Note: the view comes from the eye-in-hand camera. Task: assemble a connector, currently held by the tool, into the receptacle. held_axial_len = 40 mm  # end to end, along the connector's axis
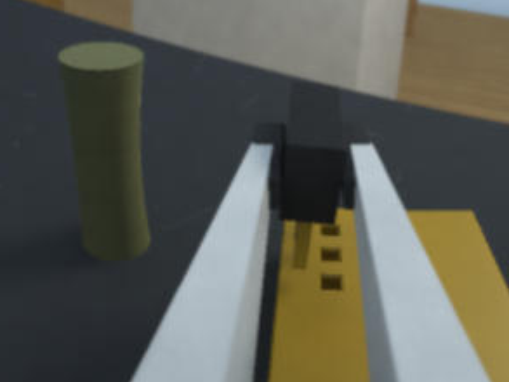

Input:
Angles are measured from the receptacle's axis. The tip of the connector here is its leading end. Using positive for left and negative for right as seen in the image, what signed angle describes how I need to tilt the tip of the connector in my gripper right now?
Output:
-2°

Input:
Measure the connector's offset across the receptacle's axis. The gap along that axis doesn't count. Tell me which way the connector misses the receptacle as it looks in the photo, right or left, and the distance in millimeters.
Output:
Left, 8.7 millimeters

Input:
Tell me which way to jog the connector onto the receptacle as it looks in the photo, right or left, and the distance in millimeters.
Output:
Right, 8.7 millimeters

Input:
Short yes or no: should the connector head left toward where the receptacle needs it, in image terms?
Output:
No
